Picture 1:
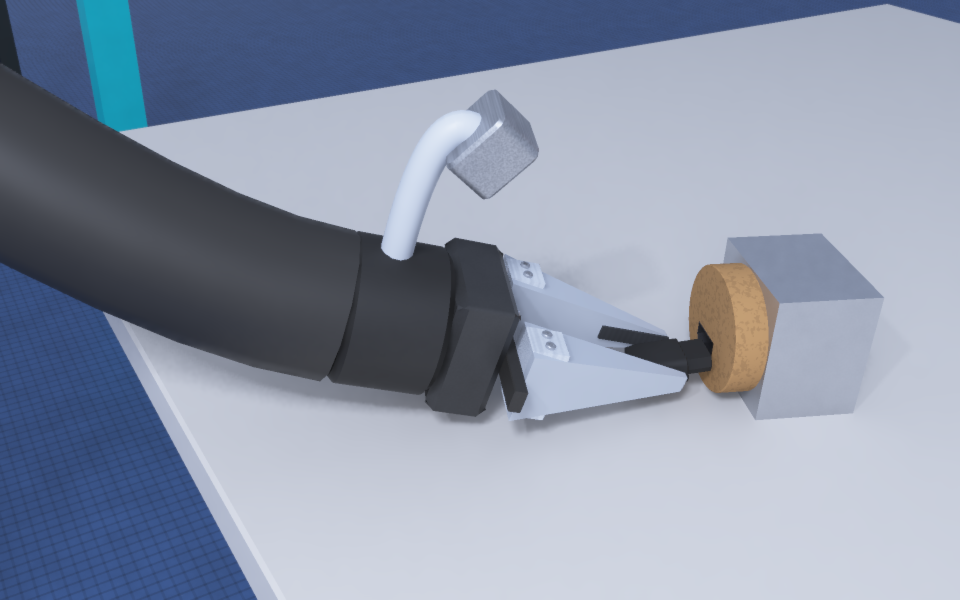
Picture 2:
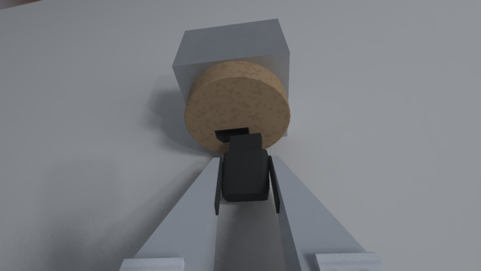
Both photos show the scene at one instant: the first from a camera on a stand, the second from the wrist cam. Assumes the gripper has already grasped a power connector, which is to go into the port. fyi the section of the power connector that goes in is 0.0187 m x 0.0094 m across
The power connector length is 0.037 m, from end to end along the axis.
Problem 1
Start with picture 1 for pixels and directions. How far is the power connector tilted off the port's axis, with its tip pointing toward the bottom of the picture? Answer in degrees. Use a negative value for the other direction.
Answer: -5
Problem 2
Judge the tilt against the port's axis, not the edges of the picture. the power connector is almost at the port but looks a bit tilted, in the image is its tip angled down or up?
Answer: its tip is angled up.
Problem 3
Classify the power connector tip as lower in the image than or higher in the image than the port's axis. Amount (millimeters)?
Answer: 6.7 mm lower
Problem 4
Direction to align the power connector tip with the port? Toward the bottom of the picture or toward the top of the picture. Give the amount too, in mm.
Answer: 6.7 mm up
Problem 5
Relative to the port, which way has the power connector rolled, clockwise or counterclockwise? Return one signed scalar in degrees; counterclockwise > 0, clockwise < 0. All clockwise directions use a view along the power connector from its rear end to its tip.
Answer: 6
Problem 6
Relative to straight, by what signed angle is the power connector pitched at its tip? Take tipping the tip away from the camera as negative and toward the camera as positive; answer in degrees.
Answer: +9°
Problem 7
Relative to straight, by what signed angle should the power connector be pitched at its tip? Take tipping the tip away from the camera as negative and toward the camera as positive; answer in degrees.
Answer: -9°
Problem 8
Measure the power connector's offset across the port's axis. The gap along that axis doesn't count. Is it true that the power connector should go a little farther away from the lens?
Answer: Yes
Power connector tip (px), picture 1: (706, 355)
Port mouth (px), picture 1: (704, 341)
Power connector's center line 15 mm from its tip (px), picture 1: (675, 360)
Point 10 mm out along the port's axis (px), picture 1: (684, 342)
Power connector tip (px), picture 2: (246, 138)
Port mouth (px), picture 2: (232, 135)
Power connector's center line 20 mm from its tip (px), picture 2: (245, 167)
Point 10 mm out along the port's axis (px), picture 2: (232, 147)
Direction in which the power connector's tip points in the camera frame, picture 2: [0.04, -0.82, 0.57]
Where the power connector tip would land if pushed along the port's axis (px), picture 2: (246, 136)
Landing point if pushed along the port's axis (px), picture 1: (709, 355)
